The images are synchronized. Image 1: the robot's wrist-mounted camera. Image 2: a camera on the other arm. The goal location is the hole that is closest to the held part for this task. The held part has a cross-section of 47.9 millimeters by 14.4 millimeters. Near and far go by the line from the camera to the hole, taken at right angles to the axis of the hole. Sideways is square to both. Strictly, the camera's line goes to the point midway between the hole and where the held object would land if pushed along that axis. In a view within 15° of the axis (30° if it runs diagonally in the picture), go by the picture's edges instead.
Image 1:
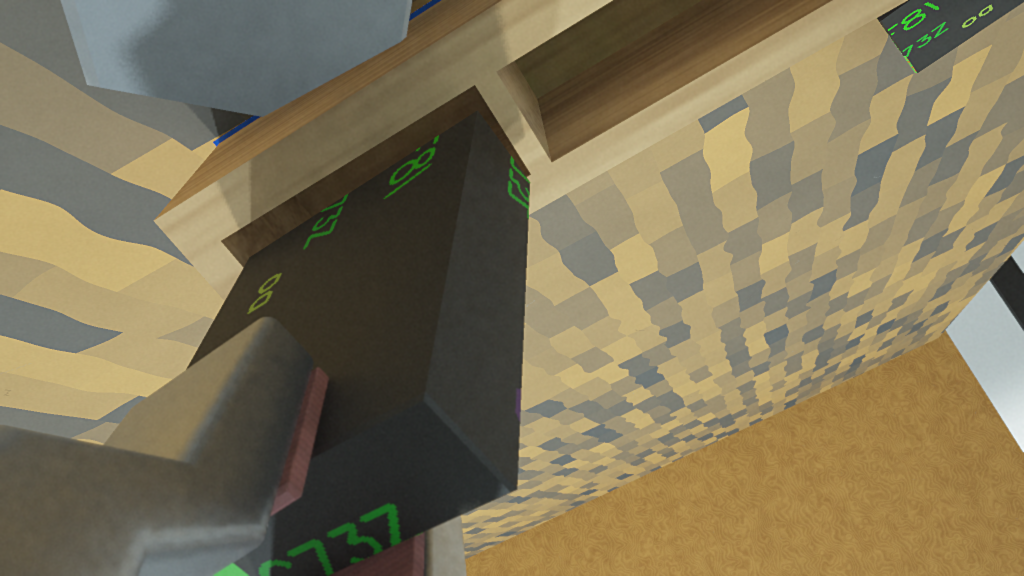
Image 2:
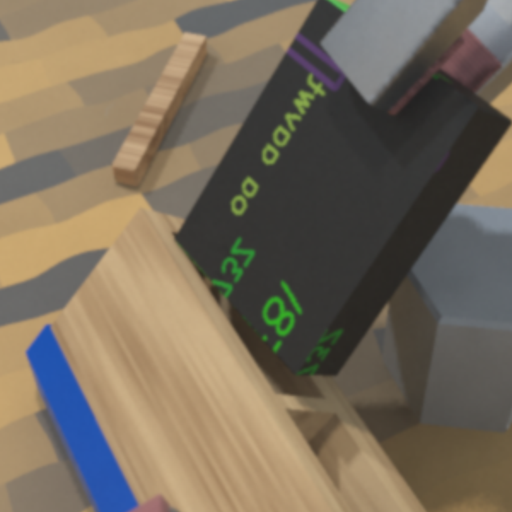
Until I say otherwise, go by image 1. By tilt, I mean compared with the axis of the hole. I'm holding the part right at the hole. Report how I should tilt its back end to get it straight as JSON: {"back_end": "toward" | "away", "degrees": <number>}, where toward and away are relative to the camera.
{"back_end": "toward", "degrees": 6}
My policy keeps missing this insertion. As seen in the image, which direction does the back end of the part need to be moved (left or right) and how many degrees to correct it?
Right, 2 degrees
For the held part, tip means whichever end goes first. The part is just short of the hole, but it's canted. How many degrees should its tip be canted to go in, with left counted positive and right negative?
+2°
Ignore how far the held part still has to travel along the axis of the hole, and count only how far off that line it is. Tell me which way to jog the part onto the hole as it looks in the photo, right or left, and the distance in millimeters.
Left, 2 millimeters
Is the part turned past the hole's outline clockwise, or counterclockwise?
counterclockwise
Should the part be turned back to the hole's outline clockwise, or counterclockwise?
clockwise
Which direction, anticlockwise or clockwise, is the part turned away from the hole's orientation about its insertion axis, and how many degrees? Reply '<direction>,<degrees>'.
anticlockwise,3
